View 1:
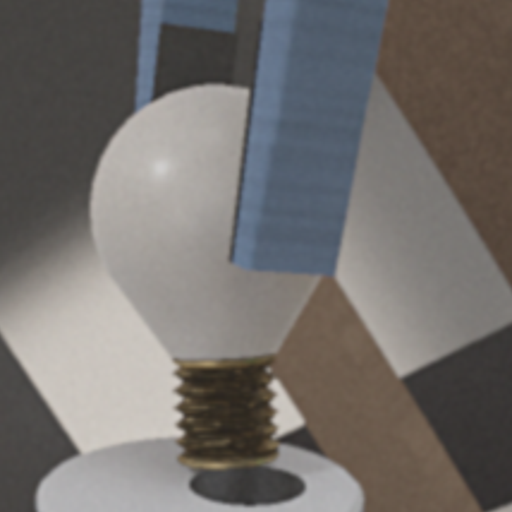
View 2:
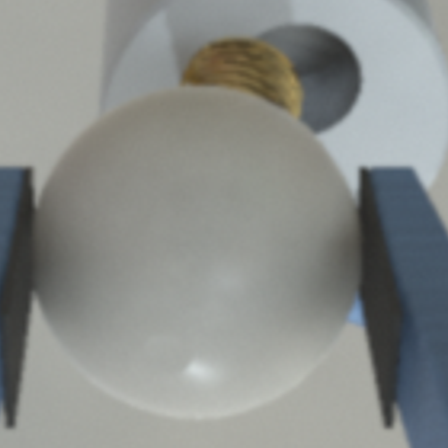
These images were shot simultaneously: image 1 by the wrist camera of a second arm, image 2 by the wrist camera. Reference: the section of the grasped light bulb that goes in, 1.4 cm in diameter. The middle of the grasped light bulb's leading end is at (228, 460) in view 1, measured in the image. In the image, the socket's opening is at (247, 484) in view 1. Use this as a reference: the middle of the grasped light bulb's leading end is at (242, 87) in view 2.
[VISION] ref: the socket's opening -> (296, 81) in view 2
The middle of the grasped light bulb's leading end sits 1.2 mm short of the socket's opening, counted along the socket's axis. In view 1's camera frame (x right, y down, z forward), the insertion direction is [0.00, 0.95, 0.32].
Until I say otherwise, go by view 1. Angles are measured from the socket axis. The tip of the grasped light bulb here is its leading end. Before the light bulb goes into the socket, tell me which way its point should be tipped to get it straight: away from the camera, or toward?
Away
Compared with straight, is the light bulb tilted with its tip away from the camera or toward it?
It's tilted with its tip toward the camera.
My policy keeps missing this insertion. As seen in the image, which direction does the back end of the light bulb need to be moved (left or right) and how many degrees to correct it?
Right, 4 degrees
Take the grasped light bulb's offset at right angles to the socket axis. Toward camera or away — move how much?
5.7 mm toward the camera.
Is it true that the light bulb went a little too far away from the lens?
Yes
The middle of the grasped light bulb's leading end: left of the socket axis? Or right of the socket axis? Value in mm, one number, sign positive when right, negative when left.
-2.5
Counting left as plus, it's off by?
2.5 mm
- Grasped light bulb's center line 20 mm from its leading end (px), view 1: (220, 307)
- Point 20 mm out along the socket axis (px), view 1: (250, 330)
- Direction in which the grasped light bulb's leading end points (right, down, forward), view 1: [0.06, 0.98, 0.17]
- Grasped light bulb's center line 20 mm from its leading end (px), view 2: (215, 182)
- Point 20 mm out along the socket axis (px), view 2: (309, 178)
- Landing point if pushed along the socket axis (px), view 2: (241, 81)
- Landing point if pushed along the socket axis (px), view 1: (228, 469)
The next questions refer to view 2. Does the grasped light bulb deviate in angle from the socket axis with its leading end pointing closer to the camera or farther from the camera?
Farther
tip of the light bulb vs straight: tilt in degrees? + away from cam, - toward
+2°
